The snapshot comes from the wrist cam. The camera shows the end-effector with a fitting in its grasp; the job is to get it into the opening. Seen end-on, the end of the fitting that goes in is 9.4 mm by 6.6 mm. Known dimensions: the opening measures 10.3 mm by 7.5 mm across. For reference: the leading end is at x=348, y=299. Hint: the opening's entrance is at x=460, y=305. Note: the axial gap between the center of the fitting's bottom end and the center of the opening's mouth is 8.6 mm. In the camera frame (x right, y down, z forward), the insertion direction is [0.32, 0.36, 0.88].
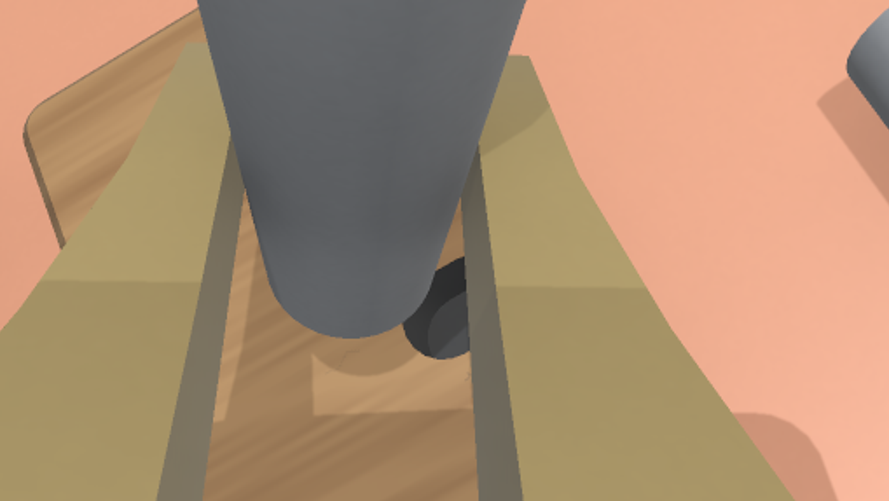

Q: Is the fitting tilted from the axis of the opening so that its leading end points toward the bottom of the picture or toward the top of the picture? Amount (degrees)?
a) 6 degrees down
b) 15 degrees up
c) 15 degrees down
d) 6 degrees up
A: a
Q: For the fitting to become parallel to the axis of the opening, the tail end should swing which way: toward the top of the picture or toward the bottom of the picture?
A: down
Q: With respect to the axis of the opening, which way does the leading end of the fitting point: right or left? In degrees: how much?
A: 21 degrees left
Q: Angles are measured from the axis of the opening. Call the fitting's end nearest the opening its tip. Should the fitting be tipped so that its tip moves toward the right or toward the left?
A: Its tip should move toward the right.
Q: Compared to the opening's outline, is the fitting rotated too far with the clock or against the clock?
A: with
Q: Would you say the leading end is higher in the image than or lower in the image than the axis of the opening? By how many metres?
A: 0.001 m lower
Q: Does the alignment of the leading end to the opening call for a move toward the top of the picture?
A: yes
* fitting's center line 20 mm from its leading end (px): x=353, y=183
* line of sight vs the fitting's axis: 22 degrees
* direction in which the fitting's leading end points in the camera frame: [-0.04, 0.48, 0.88]
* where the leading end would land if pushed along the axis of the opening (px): x=384, y=326
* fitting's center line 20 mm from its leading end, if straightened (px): x=242, y=219
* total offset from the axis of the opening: 0.007 m
